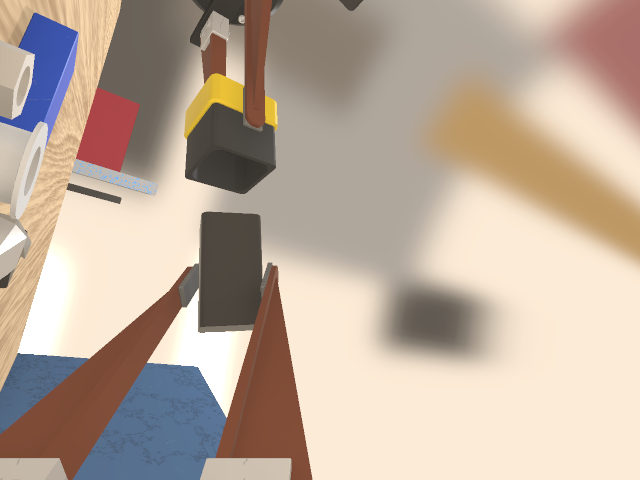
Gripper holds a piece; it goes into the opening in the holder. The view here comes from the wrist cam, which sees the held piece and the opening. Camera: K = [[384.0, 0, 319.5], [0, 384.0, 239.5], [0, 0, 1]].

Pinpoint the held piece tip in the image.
[229, 222]
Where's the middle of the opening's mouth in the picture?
[230, 172]
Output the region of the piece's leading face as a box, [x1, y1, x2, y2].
[199, 210, 261, 232]
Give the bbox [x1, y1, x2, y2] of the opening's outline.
[188, 147, 272, 192]
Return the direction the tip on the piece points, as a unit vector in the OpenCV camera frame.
[-0.08, -0.95, 0.30]
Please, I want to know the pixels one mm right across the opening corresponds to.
2.2
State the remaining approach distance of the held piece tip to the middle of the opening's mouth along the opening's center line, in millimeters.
27.1 mm
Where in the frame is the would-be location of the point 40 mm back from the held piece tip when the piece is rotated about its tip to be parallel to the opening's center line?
[227, 316]
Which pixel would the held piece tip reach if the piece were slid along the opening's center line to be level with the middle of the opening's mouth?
[230, 168]
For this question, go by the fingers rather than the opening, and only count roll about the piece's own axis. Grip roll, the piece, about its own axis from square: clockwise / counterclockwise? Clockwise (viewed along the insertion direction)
Clockwise
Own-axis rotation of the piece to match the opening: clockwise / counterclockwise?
Clockwise
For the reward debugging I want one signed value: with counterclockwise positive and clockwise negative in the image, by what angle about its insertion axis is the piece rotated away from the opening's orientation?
21°
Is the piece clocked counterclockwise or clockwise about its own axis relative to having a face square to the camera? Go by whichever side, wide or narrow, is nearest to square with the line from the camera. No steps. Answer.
Clockwise
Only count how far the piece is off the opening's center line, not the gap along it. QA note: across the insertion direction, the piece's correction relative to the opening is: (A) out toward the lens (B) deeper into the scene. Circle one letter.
B
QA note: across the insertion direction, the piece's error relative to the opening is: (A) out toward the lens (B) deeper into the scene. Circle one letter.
A
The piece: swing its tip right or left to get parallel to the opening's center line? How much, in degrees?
Right, 1°
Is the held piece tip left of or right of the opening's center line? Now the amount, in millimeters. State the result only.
Left, 0.1 mm
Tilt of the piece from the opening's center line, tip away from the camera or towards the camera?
Towards
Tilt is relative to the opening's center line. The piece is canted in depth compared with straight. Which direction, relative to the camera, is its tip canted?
Toward the camera
